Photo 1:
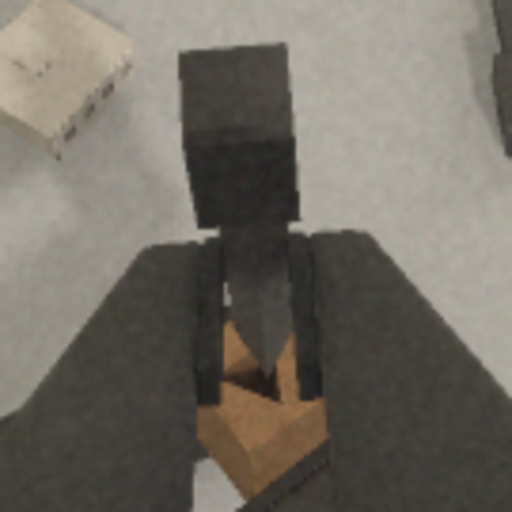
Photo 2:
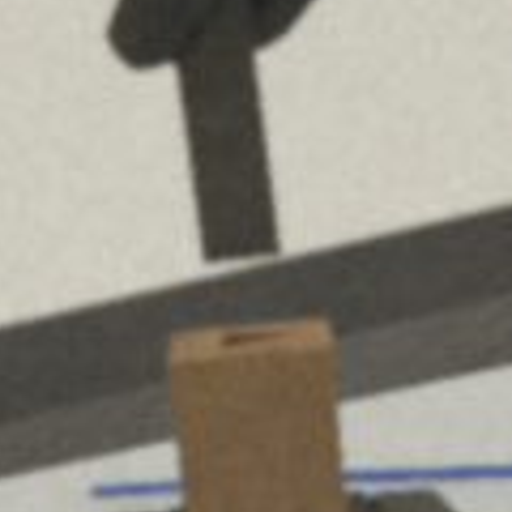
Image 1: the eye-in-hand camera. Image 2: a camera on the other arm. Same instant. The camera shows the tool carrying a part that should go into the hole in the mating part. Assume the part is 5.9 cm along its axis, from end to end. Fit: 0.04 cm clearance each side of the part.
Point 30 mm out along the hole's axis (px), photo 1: x=247, y=276
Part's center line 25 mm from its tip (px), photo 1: x=254, y=253
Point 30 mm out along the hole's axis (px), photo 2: x=218, y=13

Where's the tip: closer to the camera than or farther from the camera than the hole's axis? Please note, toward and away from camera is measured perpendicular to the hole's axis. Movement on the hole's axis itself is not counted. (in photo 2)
Farther
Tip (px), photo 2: x=244, y=257
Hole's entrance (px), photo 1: x=256, y=372
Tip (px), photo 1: x=266, y=344

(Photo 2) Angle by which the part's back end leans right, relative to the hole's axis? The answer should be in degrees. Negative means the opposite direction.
-2

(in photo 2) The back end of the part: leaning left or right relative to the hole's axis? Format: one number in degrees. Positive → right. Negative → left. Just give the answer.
-2
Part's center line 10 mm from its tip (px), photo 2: x=229, y=151
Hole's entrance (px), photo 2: x=249, y=337

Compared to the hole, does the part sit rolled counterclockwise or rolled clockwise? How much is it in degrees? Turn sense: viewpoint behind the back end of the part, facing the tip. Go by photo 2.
34 deg clockwise
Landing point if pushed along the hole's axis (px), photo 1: x=267, y=365
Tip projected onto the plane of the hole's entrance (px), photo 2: x=251, y=334

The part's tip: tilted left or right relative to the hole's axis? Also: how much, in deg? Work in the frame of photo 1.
1 deg right

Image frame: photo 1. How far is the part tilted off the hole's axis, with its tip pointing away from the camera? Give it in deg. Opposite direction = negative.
-2

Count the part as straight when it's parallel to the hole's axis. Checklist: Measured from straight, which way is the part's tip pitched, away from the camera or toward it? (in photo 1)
The tip is pitched 2° toward the camera.
